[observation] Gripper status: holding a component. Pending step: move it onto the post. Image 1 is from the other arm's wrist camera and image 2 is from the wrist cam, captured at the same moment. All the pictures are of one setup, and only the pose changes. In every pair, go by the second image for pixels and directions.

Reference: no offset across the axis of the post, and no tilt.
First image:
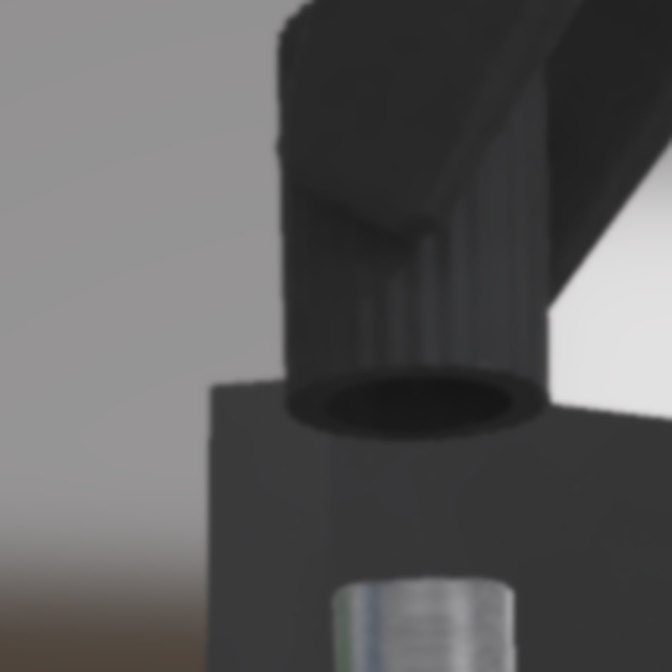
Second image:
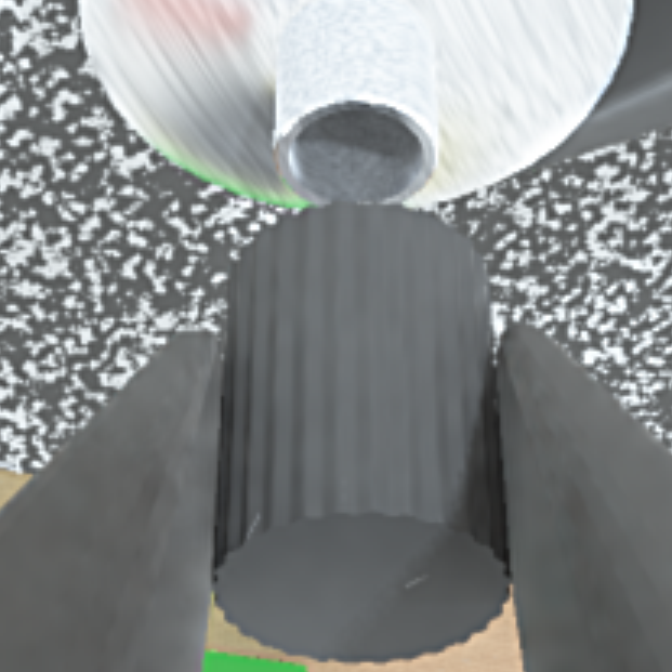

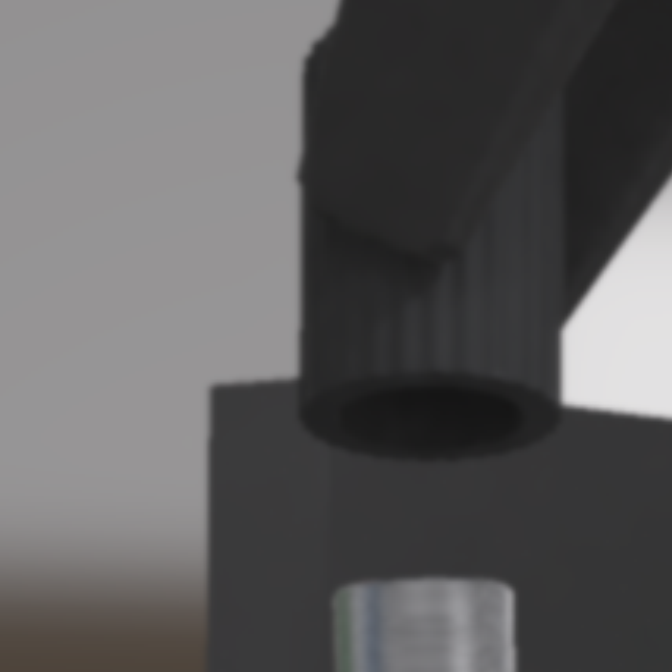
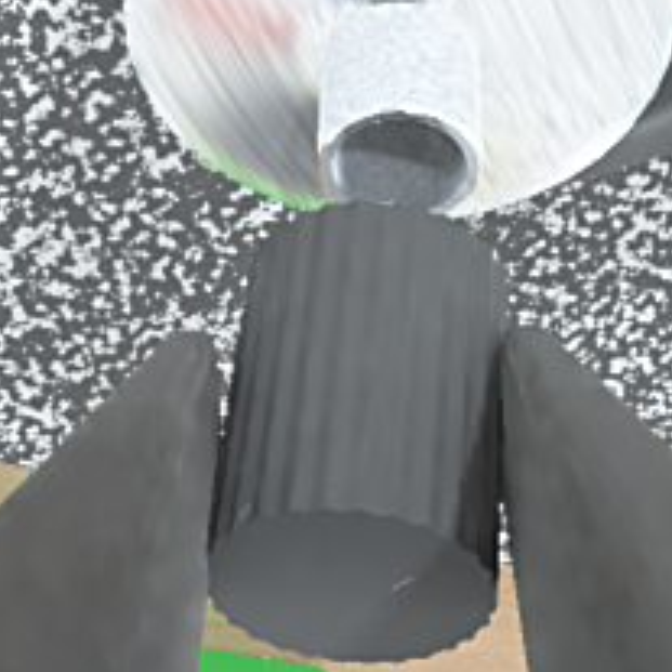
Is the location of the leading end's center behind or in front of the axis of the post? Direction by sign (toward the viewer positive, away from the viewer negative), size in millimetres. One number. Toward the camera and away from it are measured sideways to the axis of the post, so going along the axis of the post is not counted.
0.4

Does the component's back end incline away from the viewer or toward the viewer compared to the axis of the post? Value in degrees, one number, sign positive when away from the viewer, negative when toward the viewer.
0

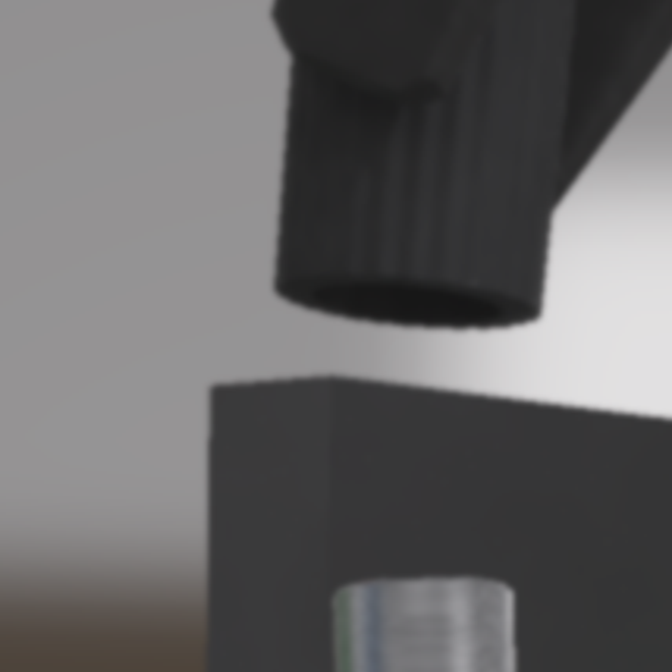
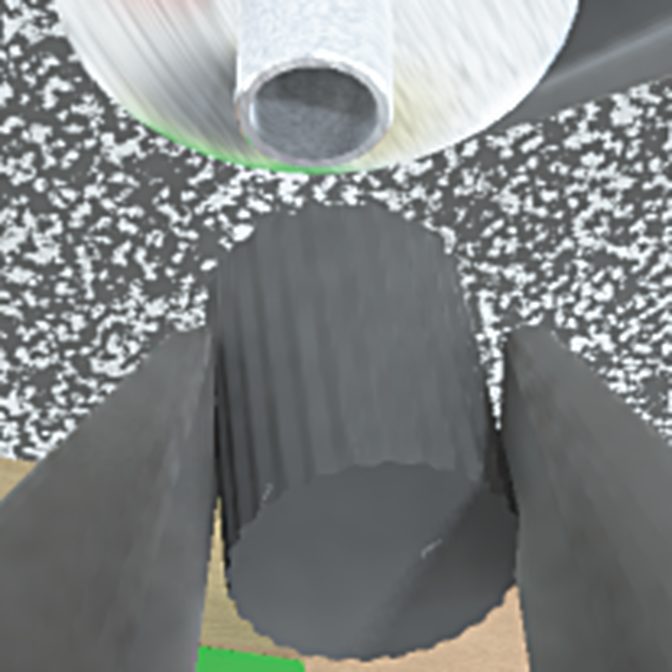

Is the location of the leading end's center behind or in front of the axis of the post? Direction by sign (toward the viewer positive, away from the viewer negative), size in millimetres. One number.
0.0

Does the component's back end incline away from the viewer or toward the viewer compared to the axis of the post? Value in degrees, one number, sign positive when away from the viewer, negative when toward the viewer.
-9
